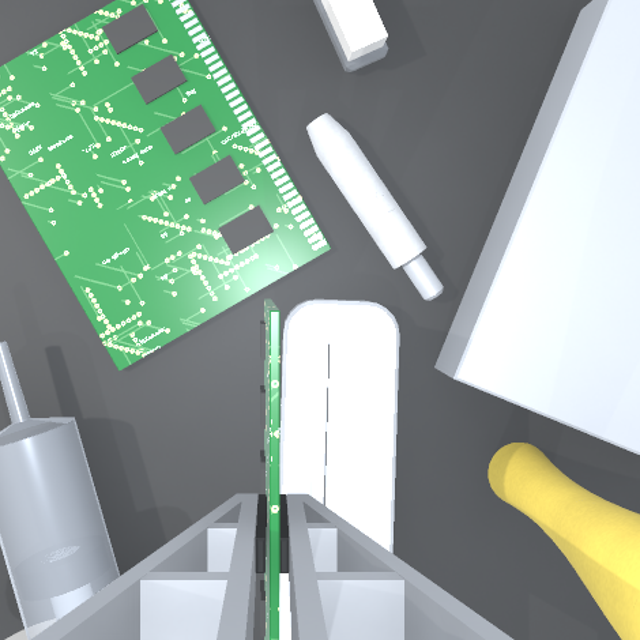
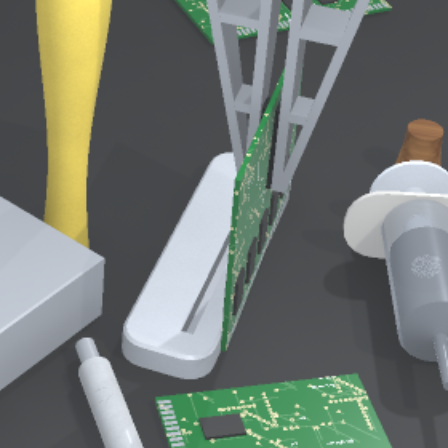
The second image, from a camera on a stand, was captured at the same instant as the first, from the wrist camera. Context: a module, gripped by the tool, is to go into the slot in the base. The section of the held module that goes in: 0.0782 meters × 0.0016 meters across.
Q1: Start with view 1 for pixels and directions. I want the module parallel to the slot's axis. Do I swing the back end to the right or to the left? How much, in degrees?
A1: left, 1.4°
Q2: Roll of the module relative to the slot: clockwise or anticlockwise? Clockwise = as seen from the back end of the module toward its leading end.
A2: anticlockwise
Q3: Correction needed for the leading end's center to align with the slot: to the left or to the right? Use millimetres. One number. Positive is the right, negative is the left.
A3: 11.6
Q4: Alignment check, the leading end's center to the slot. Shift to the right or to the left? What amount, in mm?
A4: right, 11.6 mm
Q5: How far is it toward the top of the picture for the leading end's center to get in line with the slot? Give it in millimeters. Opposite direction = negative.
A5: -11.5
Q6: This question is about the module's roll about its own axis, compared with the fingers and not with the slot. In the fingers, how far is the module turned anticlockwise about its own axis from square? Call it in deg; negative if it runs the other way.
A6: 0.0
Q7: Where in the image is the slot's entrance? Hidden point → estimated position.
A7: (317,513)
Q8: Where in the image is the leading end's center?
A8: (267,470)
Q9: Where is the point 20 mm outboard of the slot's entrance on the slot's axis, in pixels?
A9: (322,540)
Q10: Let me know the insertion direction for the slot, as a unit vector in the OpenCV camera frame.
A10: [0.00, 0.00, 1.00]
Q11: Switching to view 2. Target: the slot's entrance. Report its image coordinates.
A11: (227,249)
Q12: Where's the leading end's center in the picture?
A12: (257,265)
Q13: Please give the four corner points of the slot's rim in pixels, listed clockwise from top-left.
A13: (256,175), (267,178), (193,334), (181,330)
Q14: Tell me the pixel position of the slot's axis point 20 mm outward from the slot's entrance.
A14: (232,198)
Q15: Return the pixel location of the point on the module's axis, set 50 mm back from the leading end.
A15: (270,127)
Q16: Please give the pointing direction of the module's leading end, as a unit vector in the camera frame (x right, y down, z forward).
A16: [-0.02, 0.82, 0.57]
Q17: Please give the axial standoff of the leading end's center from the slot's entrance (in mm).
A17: 6.4 mm
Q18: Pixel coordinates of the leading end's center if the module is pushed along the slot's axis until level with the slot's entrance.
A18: (254,281)
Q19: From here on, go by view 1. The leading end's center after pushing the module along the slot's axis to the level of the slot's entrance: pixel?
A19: (267,464)
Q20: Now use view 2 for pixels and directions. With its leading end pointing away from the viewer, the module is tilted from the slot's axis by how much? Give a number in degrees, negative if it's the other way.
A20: -0.2
